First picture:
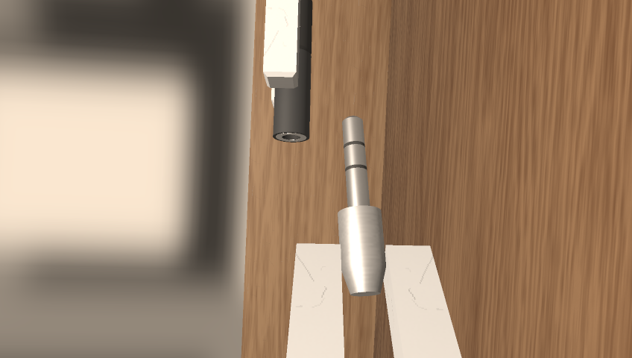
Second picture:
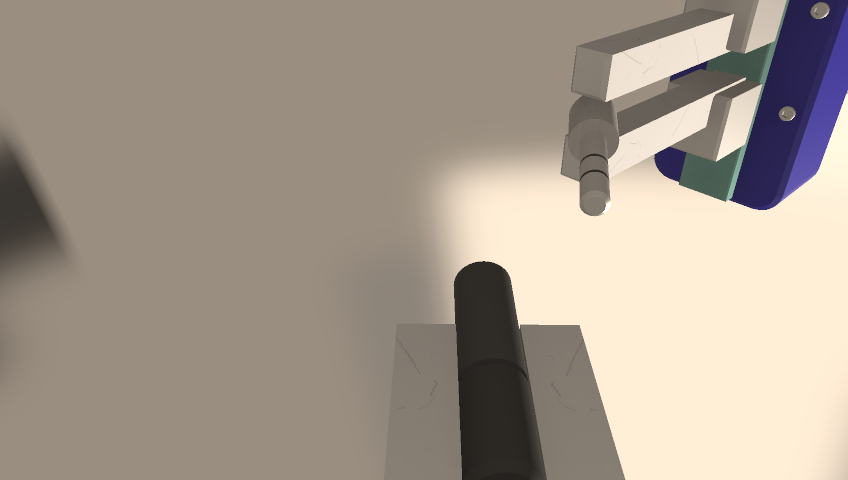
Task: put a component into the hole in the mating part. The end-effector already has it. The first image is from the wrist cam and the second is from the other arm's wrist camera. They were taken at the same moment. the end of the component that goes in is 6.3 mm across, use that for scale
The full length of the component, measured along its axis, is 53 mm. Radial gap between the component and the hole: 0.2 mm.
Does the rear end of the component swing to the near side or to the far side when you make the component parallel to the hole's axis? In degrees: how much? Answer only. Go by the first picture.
11° to the far side
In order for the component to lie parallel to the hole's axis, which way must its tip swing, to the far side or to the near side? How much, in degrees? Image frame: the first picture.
11° to the near side
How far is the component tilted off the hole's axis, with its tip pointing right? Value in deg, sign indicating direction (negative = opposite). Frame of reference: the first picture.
-3
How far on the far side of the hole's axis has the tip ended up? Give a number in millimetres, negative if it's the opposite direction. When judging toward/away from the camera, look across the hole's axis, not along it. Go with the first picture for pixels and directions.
-22.8
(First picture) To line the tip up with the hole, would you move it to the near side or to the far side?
Far side
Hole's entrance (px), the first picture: [291, 137]
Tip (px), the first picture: [352, 119]
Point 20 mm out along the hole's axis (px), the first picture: [289, 192]
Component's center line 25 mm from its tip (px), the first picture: [358, 195]
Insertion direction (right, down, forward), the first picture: [0.02, -0.98, 0.20]
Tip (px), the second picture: [594, 205]
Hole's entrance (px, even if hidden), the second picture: [482, 284]
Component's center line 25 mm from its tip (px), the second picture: [593, 151]
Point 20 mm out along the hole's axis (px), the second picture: [477, 238]
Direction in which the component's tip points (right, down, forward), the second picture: [-0.20, 0.57, -0.80]
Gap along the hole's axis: 0.6 mm
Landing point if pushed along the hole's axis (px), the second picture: [595, 207]
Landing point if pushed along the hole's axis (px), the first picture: [352, 117]
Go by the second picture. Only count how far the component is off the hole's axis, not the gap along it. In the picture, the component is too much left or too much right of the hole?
Too much right
